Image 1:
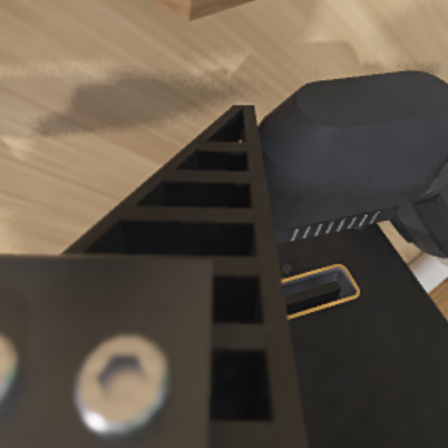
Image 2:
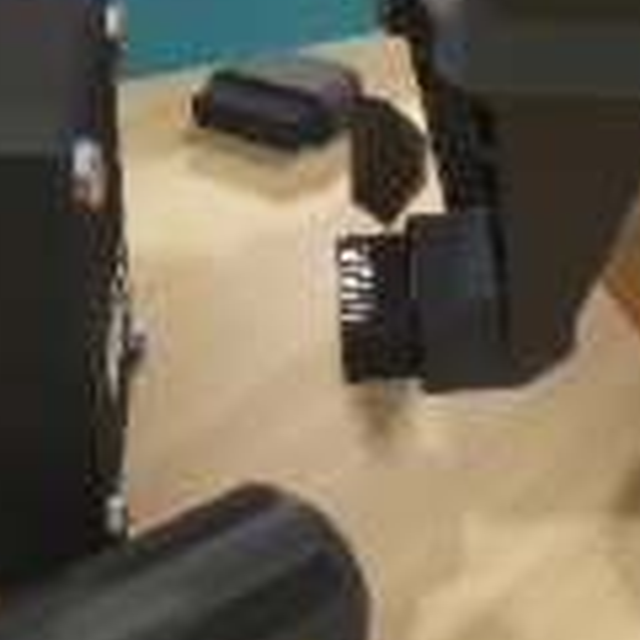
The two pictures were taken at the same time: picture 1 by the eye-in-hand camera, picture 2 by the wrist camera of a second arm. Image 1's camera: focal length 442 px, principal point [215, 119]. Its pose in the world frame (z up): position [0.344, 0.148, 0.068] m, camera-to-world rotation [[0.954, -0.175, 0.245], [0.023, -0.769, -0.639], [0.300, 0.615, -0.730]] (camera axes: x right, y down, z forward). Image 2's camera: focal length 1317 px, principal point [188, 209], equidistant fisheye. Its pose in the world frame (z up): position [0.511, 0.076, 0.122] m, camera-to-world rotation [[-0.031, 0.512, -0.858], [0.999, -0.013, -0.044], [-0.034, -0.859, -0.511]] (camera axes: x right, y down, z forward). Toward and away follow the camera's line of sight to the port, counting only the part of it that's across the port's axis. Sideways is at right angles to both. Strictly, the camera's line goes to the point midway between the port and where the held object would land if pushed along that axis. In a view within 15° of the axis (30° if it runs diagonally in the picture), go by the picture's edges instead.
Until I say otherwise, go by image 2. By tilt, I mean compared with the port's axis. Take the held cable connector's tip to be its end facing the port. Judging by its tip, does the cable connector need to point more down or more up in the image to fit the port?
up

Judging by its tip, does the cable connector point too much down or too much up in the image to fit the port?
down

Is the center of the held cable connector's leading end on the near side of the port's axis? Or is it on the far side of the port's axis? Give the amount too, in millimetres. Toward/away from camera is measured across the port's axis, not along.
Near side, 0.2 mm

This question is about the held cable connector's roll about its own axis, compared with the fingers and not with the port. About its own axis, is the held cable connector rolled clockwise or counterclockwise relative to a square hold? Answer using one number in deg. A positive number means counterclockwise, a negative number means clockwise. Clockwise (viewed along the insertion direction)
17

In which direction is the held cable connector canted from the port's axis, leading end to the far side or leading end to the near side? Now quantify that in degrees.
Far side, 5°

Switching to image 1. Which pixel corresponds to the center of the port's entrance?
[299, 294]

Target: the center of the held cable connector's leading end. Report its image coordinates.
[322, 216]

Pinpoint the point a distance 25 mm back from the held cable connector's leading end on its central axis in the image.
[372, 111]

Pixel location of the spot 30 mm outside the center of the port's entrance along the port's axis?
[324, 203]

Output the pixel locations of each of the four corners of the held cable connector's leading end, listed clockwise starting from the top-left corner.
[250, 212], [373, 188], [393, 219], [264, 247]

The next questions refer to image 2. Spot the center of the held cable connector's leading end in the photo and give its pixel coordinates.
[340, 306]

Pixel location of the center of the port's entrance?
[117, 316]

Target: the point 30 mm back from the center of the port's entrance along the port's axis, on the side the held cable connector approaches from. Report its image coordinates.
[359, 313]

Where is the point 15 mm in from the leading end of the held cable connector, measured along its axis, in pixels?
[460, 297]

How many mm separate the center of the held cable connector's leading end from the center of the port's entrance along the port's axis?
27.6 mm

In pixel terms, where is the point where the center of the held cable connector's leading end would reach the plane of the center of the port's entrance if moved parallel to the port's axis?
[117, 309]

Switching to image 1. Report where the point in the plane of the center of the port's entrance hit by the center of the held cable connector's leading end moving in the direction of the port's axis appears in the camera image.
[299, 298]

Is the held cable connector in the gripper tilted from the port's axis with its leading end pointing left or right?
Left

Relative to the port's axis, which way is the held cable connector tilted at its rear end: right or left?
Right
